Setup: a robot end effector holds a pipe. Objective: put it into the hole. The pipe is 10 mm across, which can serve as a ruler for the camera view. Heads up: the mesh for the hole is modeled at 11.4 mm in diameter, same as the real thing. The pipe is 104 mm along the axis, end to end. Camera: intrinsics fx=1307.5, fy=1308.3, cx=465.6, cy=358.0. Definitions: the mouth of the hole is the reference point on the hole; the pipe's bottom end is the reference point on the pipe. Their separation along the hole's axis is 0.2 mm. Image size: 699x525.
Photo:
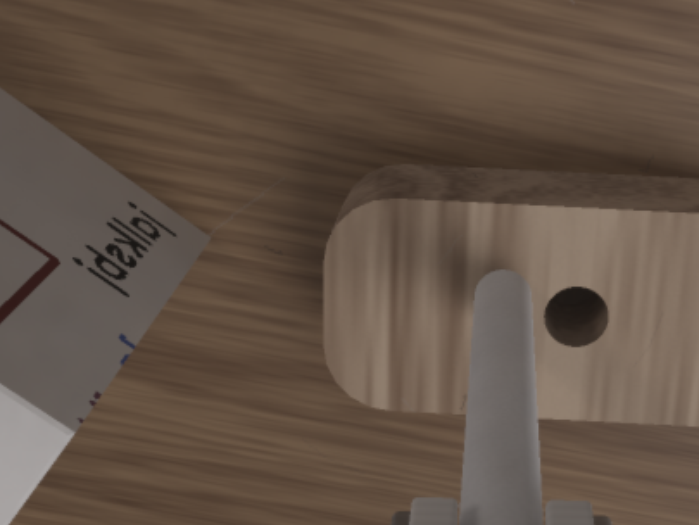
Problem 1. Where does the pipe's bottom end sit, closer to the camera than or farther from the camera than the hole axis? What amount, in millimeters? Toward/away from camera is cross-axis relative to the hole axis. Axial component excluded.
4.8 mm closer

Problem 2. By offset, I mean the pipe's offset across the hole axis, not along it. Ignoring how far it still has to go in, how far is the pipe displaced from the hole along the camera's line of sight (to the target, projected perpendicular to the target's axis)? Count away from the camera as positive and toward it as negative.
-4.8 mm

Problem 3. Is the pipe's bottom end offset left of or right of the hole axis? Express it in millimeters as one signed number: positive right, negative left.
-12.5

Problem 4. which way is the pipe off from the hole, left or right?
left

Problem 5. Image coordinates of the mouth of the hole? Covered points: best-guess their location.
(576, 317)

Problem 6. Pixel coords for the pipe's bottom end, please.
(503, 296)

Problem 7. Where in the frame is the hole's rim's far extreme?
(577, 346)

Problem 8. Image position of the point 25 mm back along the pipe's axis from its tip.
(502, 351)

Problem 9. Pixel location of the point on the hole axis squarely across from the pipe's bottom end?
(576, 317)
